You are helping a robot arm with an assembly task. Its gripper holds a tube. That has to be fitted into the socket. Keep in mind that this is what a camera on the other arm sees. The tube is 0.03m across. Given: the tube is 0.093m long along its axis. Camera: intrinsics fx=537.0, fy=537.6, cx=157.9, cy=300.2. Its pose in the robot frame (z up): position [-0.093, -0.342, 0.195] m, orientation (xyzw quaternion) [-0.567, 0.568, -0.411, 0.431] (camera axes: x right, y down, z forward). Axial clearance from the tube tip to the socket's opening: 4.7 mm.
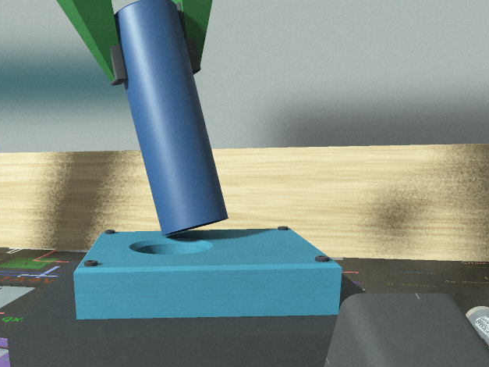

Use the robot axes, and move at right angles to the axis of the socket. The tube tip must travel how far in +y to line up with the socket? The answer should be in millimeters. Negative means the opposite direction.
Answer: 10.9

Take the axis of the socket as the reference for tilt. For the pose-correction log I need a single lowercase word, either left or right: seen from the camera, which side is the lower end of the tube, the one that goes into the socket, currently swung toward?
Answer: right

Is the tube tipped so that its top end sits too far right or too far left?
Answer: left

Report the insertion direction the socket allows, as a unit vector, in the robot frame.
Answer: [0.00, 0.00, -1.00]

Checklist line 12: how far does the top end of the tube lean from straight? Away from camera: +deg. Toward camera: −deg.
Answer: 12°

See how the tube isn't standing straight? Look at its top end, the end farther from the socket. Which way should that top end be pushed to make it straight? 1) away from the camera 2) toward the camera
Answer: 2

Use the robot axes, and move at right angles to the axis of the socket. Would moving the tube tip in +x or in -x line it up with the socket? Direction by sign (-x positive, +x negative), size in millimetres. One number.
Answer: 17.5

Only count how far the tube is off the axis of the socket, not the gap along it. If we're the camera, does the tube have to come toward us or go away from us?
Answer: toward us

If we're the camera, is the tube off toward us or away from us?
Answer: away from us

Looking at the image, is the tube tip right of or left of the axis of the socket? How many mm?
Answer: Right, 10.5 mm

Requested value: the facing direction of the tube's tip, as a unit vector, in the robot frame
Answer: [-0.20, -0.23, -0.95]

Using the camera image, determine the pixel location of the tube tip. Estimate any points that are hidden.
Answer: [195, 227]

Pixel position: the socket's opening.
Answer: [171, 245]

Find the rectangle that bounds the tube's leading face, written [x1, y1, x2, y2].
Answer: [162, 218, 228, 235]

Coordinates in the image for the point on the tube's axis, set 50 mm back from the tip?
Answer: [167, 114]

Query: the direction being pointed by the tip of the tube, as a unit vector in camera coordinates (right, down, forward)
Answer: [0.25, 0.97, 0.08]

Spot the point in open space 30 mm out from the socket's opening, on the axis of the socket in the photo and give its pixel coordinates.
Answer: [169, 171]

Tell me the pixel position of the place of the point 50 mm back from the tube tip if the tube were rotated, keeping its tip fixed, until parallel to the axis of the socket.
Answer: [194, 107]

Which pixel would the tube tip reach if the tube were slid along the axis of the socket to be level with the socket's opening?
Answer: [195, 237]
